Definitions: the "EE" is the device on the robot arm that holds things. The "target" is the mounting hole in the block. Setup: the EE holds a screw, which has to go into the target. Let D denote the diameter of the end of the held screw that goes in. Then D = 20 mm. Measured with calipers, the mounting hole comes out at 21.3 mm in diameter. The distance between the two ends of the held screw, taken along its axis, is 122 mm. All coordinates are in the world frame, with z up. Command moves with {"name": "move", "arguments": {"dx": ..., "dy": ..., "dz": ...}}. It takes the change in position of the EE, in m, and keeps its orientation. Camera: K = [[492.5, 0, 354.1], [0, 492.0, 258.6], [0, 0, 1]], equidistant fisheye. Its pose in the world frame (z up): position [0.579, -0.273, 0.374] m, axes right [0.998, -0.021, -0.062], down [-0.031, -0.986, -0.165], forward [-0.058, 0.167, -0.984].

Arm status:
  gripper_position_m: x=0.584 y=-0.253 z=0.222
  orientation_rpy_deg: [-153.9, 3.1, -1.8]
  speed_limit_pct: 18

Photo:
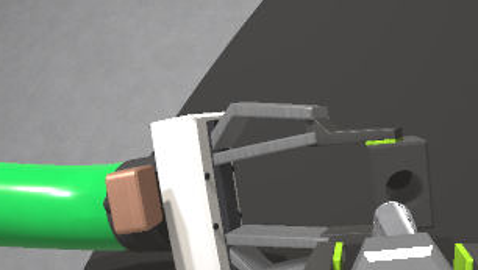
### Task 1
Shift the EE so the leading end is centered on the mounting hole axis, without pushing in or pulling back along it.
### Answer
{"name": "move", "arguments": {"dx": 0.009, "dy": 0.010, "dz": 0.005}}
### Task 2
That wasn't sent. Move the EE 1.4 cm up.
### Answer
{"name": "move", "arguments": {"dx": 0.000, "dy": 0.000, "dz": 0.014}}
